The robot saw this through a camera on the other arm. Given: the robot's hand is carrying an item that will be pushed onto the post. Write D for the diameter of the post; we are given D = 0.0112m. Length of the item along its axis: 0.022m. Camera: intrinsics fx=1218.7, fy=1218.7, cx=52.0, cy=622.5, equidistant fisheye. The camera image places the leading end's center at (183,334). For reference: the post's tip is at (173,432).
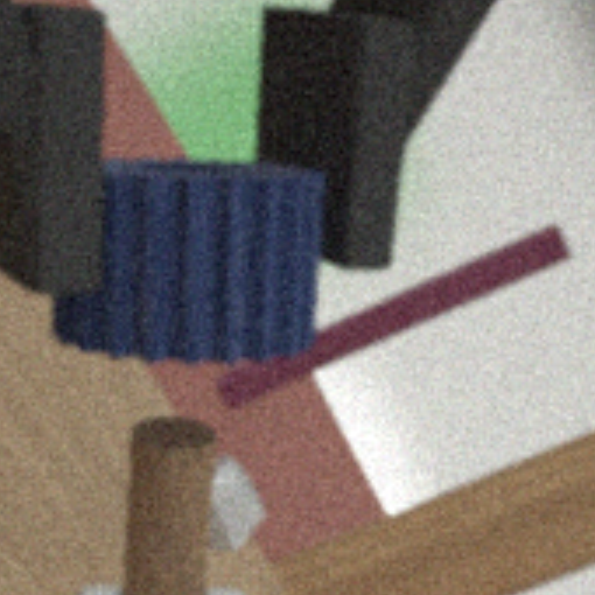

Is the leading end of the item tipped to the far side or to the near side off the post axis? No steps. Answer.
near side
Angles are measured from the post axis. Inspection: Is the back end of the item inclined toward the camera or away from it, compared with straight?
The back end is inclined 6.3° away from the camera.
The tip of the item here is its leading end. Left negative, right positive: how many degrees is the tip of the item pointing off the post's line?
1.9°
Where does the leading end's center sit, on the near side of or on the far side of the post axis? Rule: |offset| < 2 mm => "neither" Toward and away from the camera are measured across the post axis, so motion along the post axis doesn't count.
far side
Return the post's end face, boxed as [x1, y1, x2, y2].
[131, 416, 216, 450]
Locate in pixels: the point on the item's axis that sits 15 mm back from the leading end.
(185,220)
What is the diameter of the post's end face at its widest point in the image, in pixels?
86
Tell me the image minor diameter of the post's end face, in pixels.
34
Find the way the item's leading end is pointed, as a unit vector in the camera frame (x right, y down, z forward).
[0.01, 0.90, 0.43]
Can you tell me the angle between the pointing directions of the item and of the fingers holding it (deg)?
5.8
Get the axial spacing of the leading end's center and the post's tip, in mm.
11.9
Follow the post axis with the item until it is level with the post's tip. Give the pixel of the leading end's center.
(178,418)
